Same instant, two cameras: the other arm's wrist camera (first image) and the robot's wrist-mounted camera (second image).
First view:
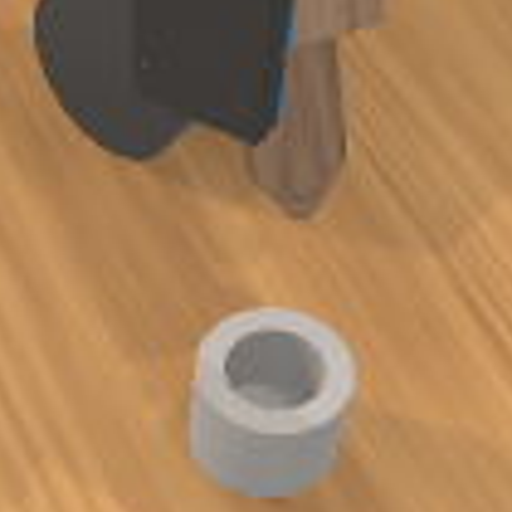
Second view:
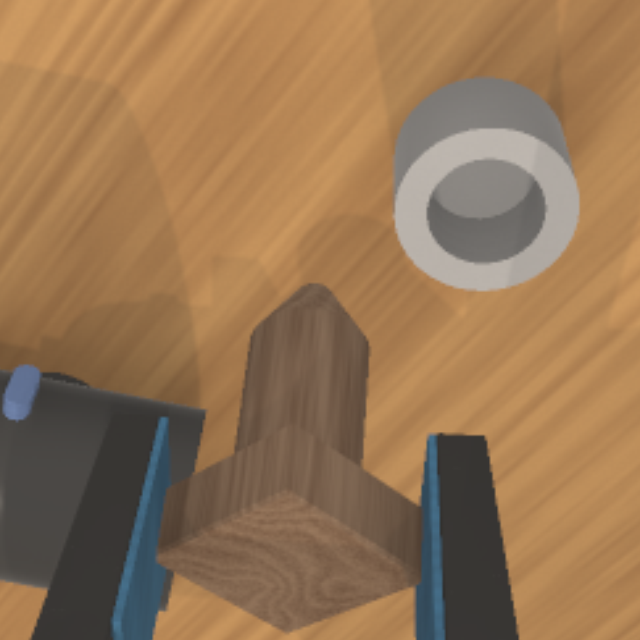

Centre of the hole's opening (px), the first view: (275, 369)
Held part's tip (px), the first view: (302, 210)
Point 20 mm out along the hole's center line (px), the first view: (289, 293)
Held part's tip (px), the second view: (314, 295)
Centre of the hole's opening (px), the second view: (486, 212)
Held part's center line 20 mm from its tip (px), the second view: (304, 395)
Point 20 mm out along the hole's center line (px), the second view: (494, 276)
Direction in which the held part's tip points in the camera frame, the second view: [0.10, -0.78, 0.61]
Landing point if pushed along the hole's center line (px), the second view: (318, 258)
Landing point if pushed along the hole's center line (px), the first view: (293, 255)

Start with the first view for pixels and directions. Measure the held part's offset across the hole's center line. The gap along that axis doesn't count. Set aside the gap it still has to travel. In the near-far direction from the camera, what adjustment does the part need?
Move it nearer the camera.

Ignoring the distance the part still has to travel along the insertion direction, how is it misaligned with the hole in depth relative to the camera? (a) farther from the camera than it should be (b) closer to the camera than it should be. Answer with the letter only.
a

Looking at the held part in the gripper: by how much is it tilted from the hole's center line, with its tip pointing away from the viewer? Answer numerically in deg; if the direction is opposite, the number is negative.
-7

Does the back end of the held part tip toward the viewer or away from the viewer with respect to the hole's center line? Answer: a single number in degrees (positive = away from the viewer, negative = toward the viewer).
7

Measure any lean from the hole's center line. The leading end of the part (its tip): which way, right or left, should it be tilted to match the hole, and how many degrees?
Left, 15°

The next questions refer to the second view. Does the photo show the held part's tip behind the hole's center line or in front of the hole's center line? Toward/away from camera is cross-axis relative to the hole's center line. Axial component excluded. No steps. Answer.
Behind
